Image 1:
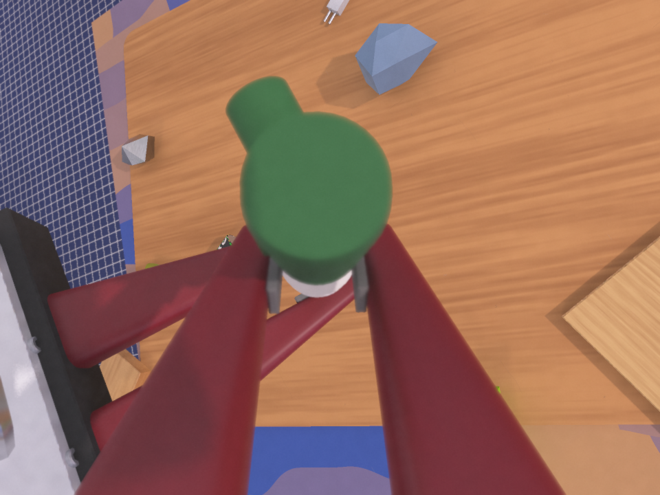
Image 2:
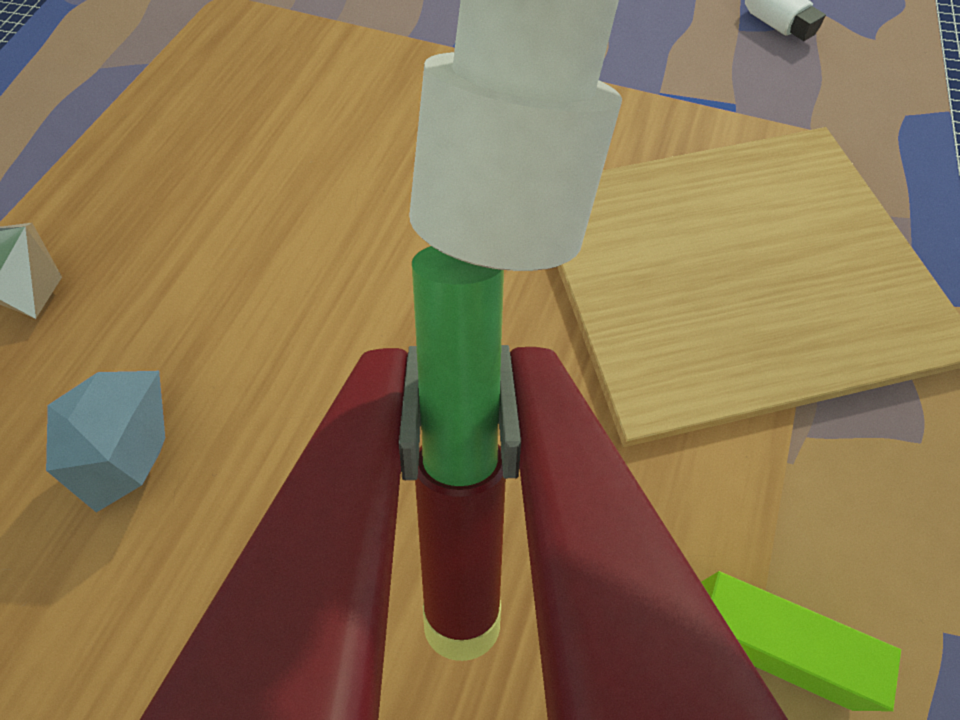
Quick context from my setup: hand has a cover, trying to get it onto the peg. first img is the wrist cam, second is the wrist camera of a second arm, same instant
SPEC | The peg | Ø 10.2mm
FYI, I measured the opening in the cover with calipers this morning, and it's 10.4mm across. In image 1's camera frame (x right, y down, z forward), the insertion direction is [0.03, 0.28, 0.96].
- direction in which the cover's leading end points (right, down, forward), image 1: [-0.03, 0.14, 0.99]
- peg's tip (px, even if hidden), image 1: x=312, y=253
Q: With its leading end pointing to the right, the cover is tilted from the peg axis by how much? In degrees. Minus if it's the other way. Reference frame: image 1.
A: -3
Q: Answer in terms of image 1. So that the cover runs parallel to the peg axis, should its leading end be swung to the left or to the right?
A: right
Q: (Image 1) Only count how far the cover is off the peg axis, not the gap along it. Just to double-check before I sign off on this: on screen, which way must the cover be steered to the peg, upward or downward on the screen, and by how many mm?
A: Upward, 3.7 mm
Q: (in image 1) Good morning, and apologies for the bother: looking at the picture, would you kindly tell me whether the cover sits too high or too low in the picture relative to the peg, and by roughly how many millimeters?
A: Too low, by 3.7 mm
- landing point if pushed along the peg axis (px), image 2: x=495, y=262
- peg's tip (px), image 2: x=458, y=261
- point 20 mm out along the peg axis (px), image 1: x=306, y=231
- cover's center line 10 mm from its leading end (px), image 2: x=513, y=134
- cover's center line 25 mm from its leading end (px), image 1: x=317, y=250
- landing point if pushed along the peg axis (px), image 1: x=317, y=266
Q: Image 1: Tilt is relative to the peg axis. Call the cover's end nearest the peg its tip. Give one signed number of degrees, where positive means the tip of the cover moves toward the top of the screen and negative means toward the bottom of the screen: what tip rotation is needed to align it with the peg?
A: -8
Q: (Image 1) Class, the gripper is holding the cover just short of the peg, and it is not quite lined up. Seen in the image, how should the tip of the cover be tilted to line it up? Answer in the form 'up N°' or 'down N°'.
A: down 8°
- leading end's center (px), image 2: x=495, y=228
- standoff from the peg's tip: 4.0 mm
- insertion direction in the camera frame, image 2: [-0.01, 0.81, 0.58]
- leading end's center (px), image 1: x=317, y=263
